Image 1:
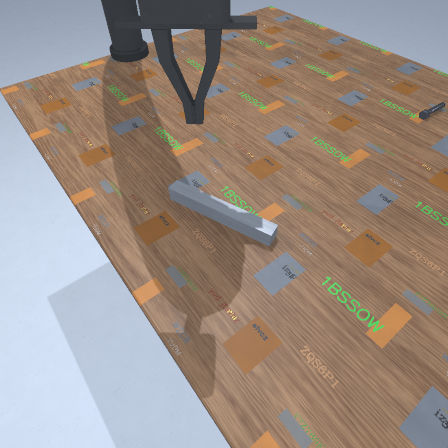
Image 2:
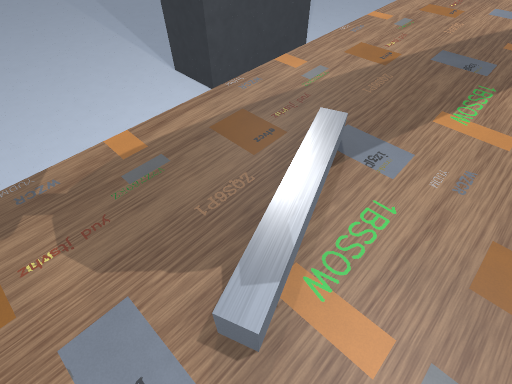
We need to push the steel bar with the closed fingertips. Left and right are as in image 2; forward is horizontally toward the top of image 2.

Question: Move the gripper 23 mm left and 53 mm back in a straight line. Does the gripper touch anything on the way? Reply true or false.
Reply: false
